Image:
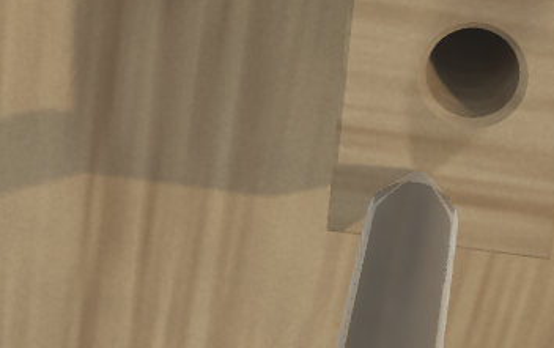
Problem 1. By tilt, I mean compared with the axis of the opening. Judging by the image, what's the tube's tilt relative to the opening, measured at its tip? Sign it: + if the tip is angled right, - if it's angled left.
3°

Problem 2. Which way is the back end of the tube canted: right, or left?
It's canted left.

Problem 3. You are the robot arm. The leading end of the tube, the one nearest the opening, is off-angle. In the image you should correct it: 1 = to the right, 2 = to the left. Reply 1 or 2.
2

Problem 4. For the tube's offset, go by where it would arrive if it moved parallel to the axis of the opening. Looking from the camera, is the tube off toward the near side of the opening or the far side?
Far side

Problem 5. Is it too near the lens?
No

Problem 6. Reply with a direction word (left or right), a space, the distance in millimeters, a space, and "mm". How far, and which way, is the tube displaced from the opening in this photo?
left 8 mm

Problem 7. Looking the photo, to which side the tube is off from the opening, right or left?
Left

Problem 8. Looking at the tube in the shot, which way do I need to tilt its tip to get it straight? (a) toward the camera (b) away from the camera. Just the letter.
b

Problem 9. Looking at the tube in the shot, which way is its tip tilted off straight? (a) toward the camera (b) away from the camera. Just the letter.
a
